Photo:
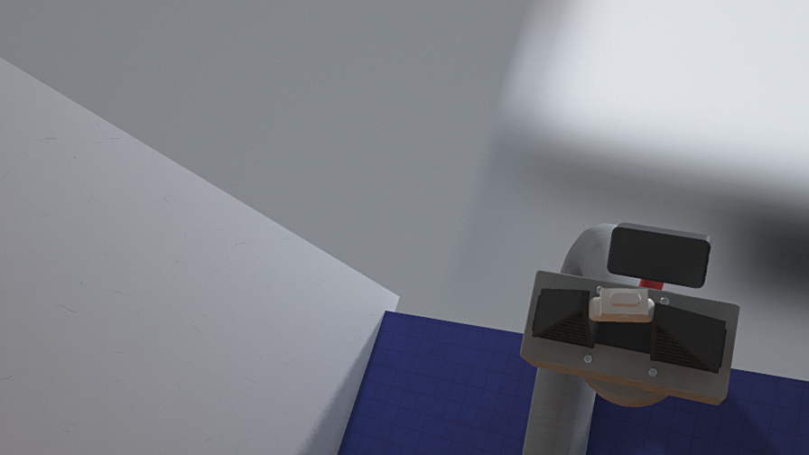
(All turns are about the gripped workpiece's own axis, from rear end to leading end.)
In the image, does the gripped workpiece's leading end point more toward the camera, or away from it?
Toward
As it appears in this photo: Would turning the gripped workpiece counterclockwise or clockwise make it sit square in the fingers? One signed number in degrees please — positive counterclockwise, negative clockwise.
-10.4
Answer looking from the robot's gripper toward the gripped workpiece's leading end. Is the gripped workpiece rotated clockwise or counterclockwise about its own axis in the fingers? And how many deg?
10.4 degrees clockwise
